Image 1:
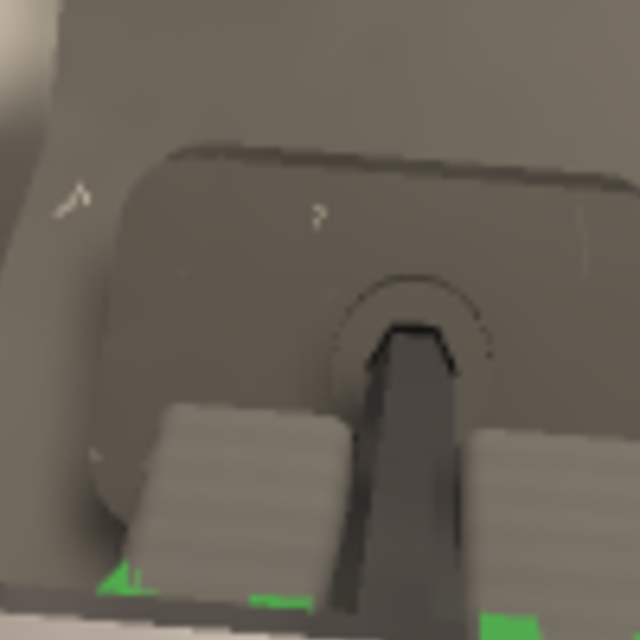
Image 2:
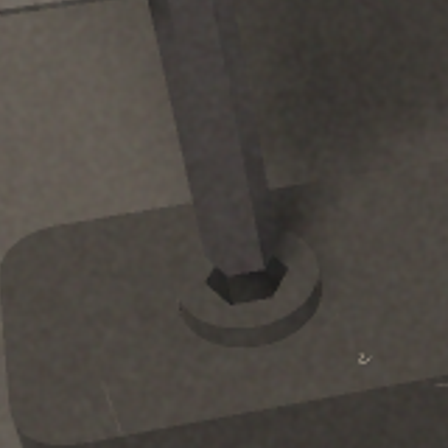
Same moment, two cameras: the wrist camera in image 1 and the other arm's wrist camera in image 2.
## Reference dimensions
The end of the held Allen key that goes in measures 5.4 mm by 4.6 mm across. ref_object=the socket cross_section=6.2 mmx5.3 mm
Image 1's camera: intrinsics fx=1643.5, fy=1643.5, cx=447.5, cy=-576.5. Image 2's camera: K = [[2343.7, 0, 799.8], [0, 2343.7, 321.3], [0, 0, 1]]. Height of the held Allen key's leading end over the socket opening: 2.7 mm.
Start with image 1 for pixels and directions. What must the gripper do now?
It's lined up and straight, so push it straight in.
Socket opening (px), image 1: (411, 369)
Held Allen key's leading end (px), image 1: (411, 374)
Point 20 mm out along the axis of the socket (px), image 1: (405, 454)
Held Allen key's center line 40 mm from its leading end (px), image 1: (394, 603)
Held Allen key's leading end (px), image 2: (242, 253)
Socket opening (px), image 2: (246, 275)
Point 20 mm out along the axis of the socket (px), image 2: (206, 75)
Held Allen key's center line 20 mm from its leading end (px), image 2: (200, 48)
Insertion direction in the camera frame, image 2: [-0.04, 0.67, 0.75]
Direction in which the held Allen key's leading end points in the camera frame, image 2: [-0.04, 0.67, 0.75]
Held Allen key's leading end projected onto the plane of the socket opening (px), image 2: (247, 278)
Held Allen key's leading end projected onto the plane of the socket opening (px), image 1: (411, 365)
